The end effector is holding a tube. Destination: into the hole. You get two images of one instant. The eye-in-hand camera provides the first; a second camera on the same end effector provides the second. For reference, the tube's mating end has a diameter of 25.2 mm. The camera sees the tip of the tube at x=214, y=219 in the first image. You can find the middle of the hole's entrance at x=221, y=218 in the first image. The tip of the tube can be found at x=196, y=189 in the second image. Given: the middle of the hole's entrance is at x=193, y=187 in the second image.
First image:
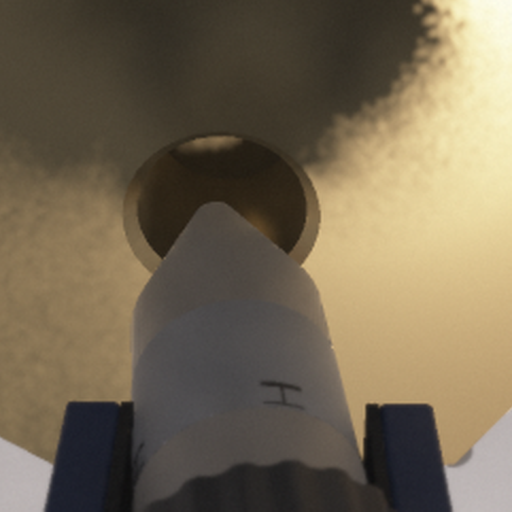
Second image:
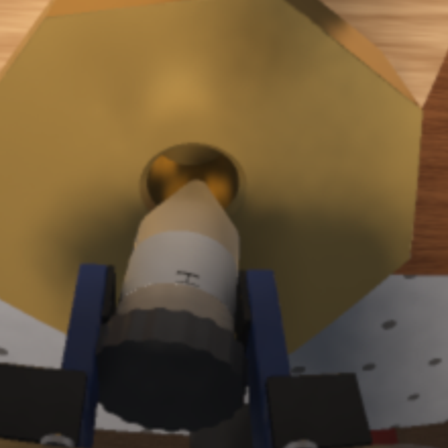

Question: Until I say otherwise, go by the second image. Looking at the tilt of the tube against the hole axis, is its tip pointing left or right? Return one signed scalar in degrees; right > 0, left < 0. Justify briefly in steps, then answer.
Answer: Tip at x=196, y=189
50 mm back along its center line: x=174, y=323
If it were straight, that would be at x=201, y=326
The difference has a component of 26.9 px left
At about 4.75 px/mm, that's 26.9 / 4.75 = 5.7 mm
Its back end leans asin(5.7 / 50) = 7° that way, so its tip points right
Final answer: 7
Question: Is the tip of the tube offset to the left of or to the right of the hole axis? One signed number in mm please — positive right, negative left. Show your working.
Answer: Tip at x=196, y=189, hole at x=193, y=187
Gap along the axis ≈ 0.5 mm
Pushed straight in, it lands at x=196, y=188
Its miss has a component of 3.6 px right
Scale that way ≈ 3.63 px/mm
Offset = 3.6 / 3.63 = 1.0 mm
Final answer: 1.0
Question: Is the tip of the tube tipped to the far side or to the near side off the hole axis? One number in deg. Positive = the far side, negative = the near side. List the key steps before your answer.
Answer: If it were straight, the tube would be seen about 36° from end-on
It's seen about 36° from end-on
Its back end leans 36 - 36 = 0°
Final answer: 0
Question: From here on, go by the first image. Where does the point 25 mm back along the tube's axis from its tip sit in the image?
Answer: x=229, y=335
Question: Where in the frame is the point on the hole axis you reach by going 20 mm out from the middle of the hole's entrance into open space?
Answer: x=216, y=306
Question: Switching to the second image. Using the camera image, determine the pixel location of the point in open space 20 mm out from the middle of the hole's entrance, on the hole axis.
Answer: x=194, y=234
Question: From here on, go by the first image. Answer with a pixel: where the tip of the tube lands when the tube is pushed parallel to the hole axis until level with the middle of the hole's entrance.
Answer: x=214, y=217
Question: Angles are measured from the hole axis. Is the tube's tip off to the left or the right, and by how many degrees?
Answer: The left, 7°
